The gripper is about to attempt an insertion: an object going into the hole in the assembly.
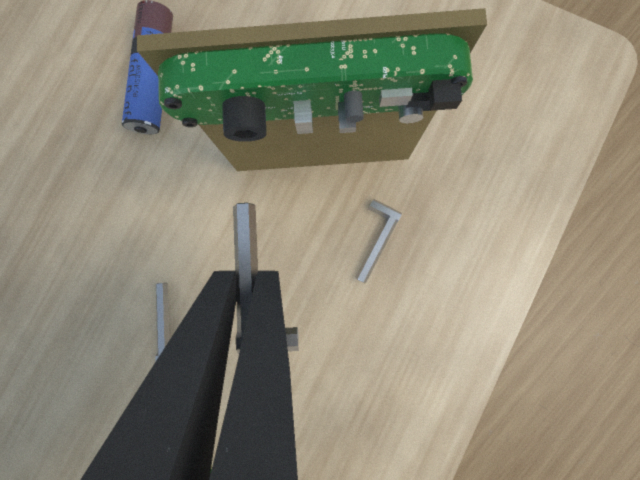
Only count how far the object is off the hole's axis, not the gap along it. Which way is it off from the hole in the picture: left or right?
Left
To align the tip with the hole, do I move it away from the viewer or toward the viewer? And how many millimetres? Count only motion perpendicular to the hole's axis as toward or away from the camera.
0.9 mm toward
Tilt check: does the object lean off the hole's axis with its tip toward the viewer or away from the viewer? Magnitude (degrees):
1° away
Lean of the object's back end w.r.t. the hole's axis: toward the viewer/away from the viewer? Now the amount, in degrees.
1° toward
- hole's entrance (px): [245, 134]
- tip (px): [244, 204]
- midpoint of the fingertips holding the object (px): [248, 278]
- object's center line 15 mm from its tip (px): [246, 258]
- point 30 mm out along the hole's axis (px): [250, 239]
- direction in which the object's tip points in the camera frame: [-0.06, -0.99, 0.12]
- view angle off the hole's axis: 70°
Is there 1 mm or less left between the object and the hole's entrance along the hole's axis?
no
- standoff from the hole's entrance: 19.9 mm
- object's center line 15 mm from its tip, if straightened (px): [246, 258]
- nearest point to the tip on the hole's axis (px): [248, 203]
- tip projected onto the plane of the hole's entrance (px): [241, 135]
